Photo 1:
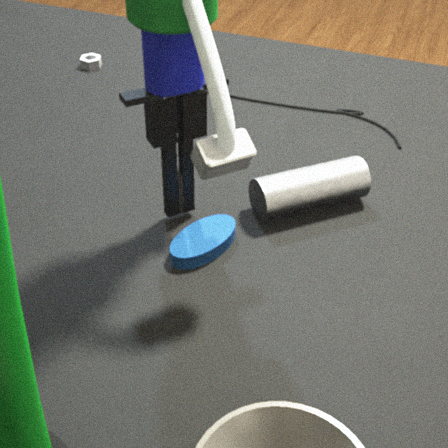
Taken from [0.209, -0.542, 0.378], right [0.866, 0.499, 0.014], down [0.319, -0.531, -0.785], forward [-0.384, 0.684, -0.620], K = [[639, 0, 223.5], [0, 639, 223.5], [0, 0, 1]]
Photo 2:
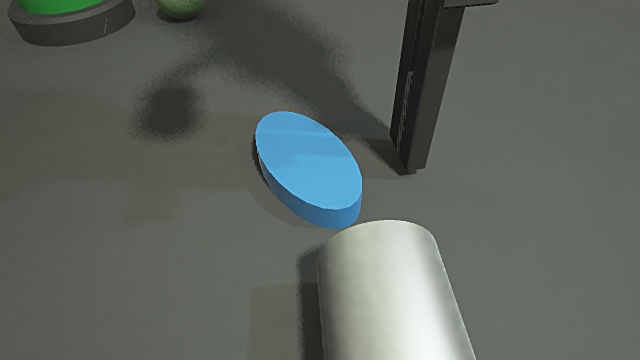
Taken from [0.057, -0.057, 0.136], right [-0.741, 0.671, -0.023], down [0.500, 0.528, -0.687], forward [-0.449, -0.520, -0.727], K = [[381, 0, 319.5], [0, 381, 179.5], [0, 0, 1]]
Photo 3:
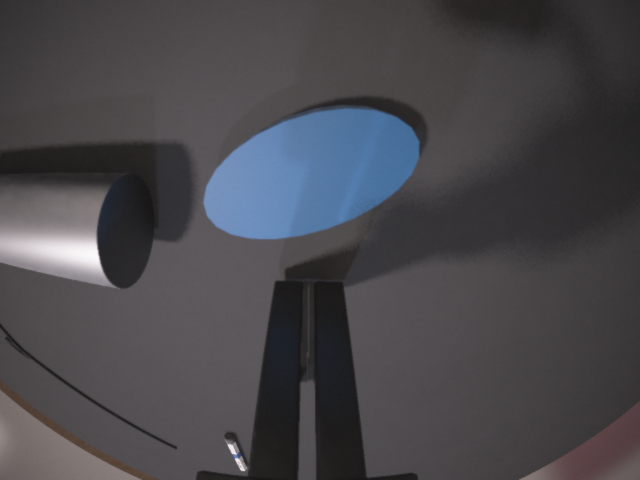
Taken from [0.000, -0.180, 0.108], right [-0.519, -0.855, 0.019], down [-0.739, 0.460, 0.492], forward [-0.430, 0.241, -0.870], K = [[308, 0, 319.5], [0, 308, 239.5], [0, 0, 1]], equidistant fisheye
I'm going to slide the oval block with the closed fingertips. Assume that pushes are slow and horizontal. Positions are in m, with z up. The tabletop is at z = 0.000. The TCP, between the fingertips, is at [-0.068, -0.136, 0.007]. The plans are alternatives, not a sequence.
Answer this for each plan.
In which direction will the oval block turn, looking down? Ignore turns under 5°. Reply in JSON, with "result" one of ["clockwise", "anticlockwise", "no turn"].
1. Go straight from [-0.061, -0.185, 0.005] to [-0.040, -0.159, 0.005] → {"result": "clockwise"}
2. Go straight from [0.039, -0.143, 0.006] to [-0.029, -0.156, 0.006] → {"result": "anticlockwise"}
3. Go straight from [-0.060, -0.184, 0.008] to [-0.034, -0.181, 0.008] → {"result": "anticlockwise"}
